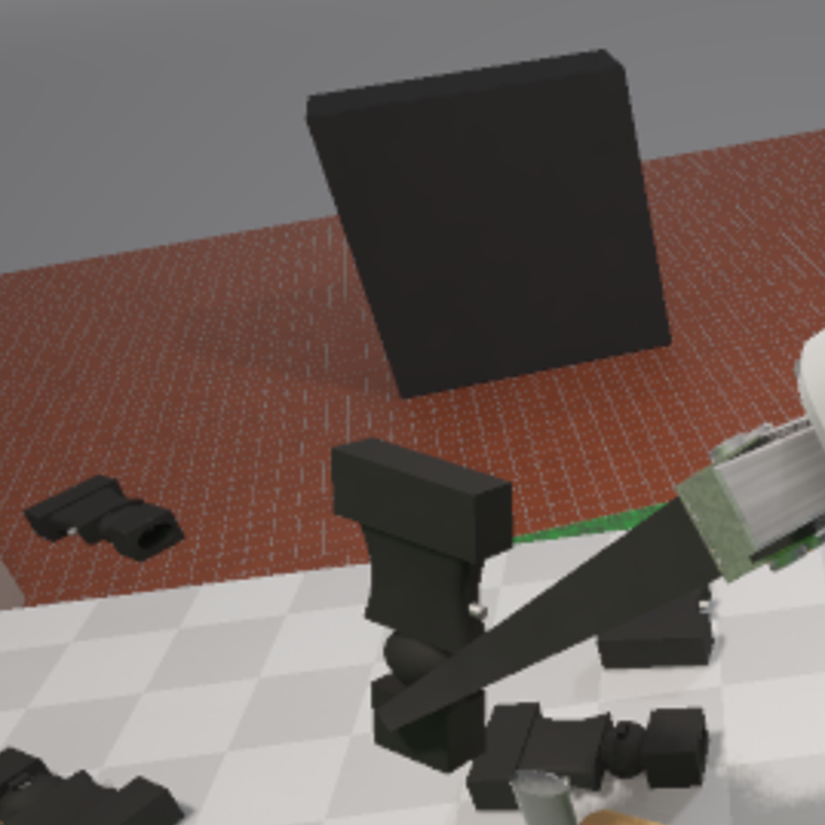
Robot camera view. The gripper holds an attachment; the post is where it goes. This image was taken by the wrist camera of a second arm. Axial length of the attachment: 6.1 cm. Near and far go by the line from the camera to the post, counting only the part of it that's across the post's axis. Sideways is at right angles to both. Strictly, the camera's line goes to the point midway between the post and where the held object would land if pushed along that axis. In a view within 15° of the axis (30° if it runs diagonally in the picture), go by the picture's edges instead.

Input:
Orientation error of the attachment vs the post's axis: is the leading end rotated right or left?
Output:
Left
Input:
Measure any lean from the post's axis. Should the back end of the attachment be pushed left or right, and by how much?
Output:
Left, 16°
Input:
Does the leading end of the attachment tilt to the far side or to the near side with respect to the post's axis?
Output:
Near side
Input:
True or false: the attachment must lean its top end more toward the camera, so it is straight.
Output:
True
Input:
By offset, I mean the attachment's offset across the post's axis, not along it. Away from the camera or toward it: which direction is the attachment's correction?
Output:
Toward the camera.
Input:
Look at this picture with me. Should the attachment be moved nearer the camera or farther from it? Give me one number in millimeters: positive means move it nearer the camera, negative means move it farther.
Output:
+16.8 mm
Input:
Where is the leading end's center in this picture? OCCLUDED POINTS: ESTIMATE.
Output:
(430, 747)
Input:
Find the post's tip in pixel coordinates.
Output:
(536, 776)
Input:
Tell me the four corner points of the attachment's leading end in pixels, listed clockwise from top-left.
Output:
(372, 744), (414, 721), (488, 751), (448, 776)
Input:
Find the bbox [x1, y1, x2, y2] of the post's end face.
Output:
[515, 769, 557, 784]
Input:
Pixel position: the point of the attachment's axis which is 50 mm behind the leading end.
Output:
(423, 520)
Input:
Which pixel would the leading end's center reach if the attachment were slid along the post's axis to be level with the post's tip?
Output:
(435, 759)
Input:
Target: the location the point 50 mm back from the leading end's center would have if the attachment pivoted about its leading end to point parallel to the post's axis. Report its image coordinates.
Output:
(344, 538)
